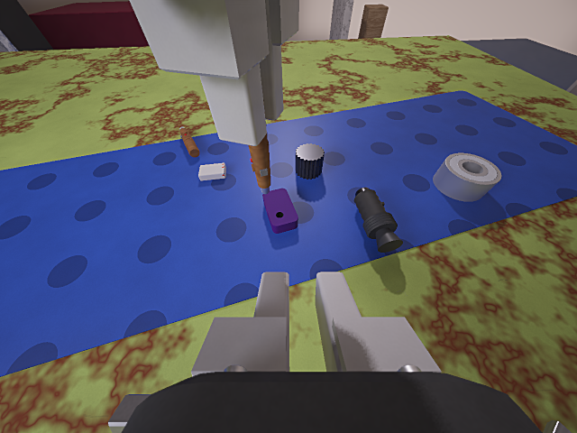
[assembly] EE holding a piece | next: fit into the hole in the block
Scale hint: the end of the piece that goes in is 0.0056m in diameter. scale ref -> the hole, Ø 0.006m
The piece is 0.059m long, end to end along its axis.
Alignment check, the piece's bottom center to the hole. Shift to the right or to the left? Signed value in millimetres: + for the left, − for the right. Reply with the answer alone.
-8.1
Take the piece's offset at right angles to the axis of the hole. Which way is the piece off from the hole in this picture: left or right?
left
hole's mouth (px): (279, 214)
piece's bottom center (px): (265, 191)
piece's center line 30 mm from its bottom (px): (259, 153)
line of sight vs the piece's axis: 45°
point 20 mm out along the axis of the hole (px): (278, 197)
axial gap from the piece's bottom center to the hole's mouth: 27.3 mm
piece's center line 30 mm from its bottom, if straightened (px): (259, 153)
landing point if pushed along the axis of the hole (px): (269, 216)
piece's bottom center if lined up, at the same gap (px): (277, 190)
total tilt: 0°
